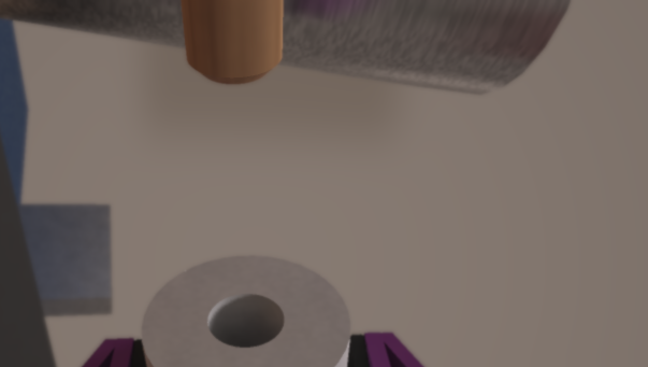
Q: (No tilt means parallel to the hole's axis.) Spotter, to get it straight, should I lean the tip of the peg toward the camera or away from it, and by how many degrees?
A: Toward the camera, 5°

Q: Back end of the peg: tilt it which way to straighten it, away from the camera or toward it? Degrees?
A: Away from the camera, 5°

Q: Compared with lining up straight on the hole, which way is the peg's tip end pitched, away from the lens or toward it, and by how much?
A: Away from the lens, 5°
